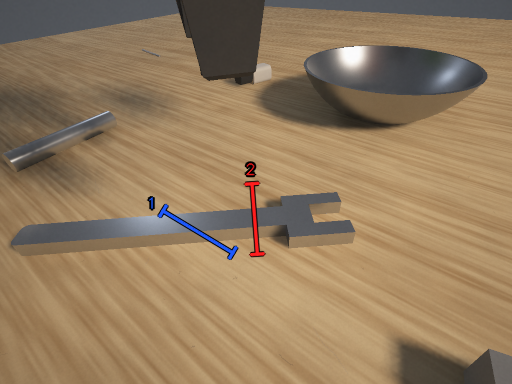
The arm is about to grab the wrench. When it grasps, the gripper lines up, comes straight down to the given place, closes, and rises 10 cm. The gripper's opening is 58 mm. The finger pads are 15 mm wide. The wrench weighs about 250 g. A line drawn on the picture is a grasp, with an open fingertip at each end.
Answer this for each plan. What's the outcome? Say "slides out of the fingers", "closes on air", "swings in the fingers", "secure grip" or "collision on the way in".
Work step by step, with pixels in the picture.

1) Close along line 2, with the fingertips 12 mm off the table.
Open fingertips: [252, 183] and [257, 254]
Way in: clear.
Between the pads: nothing. They close 3 mm short of it.
Answer: closes on air
